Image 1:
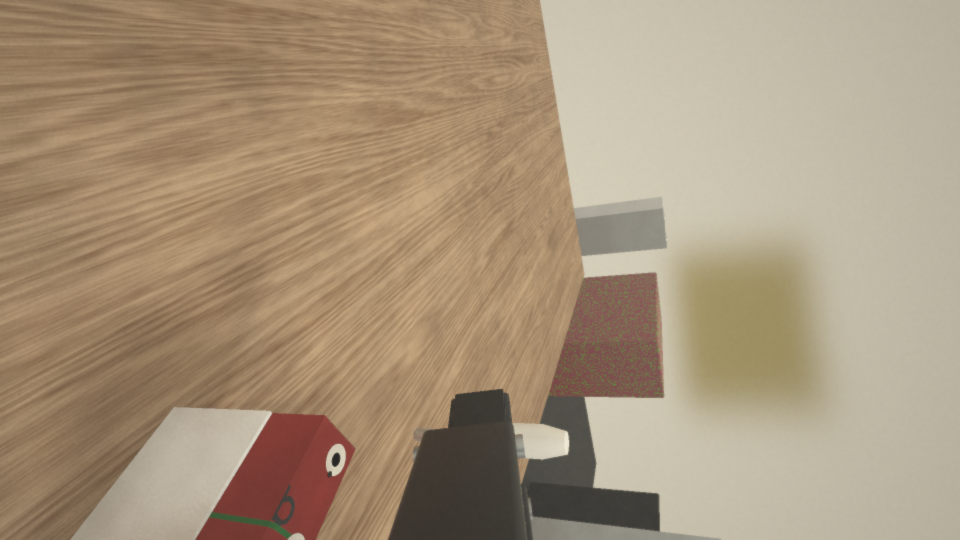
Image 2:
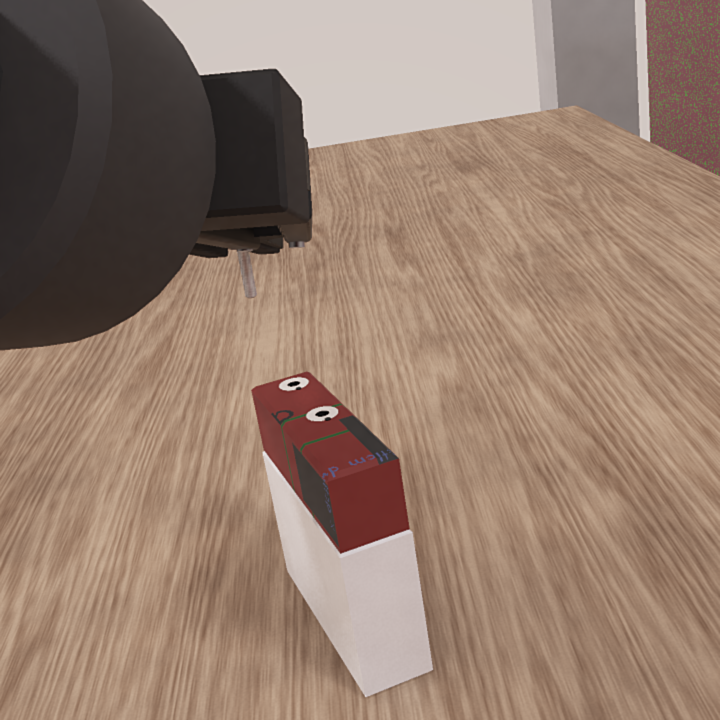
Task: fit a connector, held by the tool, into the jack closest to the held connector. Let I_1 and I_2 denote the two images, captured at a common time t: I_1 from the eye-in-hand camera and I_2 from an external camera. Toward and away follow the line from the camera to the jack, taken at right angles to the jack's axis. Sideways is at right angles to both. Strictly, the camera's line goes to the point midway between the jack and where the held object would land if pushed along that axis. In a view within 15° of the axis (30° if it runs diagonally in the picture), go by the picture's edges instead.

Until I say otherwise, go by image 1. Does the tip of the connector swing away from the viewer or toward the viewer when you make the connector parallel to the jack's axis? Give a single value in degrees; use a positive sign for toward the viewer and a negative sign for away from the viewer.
-1
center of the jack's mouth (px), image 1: (336, 459)
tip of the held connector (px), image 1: (415, 434)
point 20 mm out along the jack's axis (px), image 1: (385, 463)
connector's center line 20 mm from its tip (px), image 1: (472, 437)
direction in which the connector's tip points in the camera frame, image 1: [-0.93, 0.08, 0.36]
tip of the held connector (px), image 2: (251, 297)
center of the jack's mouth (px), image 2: (293, 384)
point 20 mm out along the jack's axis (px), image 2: (283, 330)
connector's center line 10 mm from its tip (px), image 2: (246, 268)
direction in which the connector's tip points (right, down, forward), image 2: [0.13, 0.92, 0.36]
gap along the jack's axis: 32.0 mm
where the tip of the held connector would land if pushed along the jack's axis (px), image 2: (268, 382)
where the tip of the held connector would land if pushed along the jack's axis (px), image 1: (335, 430)
